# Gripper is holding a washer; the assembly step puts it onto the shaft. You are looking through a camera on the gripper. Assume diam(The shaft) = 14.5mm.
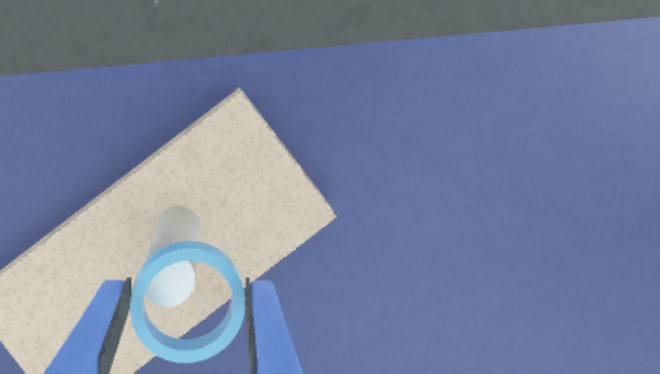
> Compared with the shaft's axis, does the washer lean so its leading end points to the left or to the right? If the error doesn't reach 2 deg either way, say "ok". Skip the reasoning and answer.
left
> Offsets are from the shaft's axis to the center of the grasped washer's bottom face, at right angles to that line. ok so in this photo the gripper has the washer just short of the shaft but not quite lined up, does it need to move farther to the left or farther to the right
farther to the left
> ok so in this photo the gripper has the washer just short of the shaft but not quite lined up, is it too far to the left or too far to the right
too far to the right
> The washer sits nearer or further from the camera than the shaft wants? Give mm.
Further, 2.7 mm.
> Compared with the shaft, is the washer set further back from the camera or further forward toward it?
Further back
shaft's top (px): [167, 279]
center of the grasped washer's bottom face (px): [187, 295]
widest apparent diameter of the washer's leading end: 113 px
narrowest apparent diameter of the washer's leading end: 108 px
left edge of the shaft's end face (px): [140, 274]
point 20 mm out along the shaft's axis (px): [158, 321]
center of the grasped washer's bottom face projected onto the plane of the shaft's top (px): [188, 293]
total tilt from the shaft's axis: 4.7 deg
